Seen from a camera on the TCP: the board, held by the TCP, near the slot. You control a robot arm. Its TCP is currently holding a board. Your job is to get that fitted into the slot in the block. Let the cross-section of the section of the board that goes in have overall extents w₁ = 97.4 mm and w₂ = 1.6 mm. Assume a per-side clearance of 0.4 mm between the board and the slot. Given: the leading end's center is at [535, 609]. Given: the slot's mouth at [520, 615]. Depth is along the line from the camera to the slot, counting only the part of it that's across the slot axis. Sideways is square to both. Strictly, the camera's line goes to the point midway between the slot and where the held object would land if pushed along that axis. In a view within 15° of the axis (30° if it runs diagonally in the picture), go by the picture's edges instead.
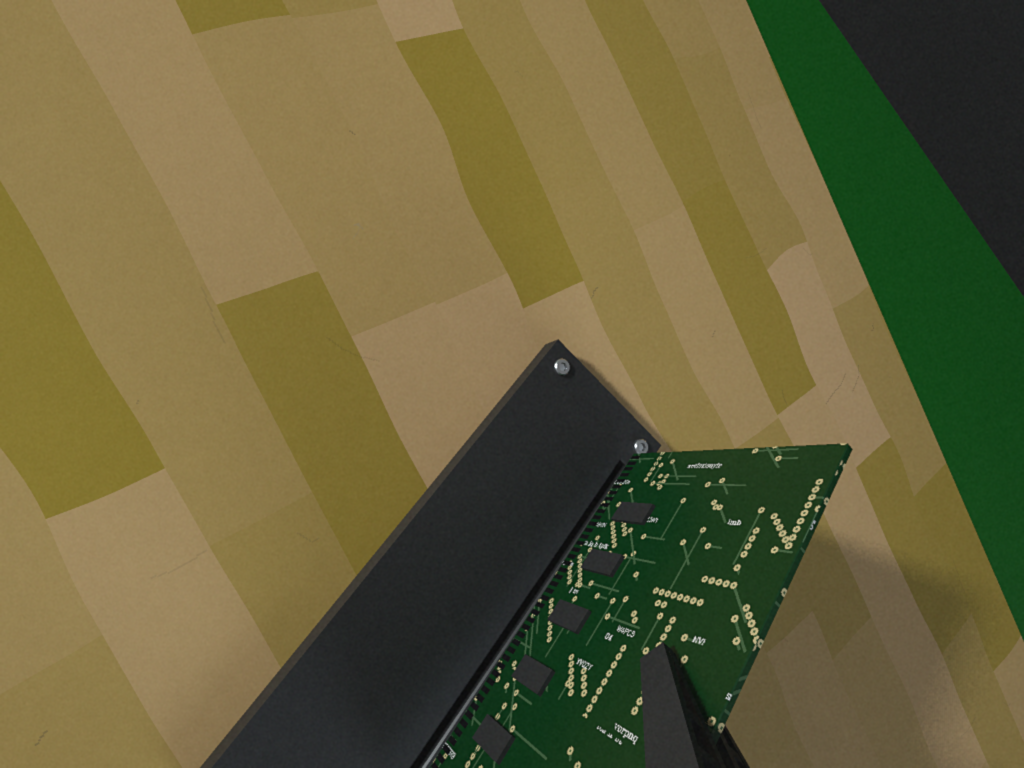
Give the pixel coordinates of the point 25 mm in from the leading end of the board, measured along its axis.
[592, 634]
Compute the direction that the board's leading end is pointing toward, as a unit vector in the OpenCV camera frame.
[-0.44, 0.13, 0.89]
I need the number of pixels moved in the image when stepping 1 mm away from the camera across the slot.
3.6
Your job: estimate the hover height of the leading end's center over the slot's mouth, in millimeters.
5
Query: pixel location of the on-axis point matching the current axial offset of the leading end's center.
[528, 620]
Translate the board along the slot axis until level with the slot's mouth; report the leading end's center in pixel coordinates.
[526, 605]
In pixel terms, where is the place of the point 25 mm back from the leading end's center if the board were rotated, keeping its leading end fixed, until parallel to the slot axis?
[589, 637]
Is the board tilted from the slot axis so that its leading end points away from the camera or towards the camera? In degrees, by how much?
1 degree towards
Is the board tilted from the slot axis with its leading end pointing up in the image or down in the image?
down
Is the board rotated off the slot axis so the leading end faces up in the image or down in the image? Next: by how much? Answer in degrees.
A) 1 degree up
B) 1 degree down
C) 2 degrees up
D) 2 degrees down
D
